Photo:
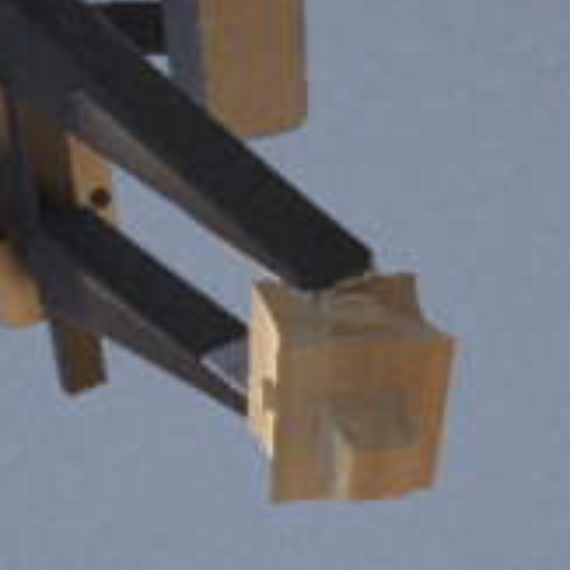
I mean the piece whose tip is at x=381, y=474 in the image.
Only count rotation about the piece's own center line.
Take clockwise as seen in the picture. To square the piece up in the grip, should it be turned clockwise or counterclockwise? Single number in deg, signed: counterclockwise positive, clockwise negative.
5
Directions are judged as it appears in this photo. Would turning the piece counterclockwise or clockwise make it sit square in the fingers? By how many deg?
Counterclockwise, 5°
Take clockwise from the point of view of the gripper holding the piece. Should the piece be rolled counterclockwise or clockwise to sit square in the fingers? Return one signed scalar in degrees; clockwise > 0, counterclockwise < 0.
5
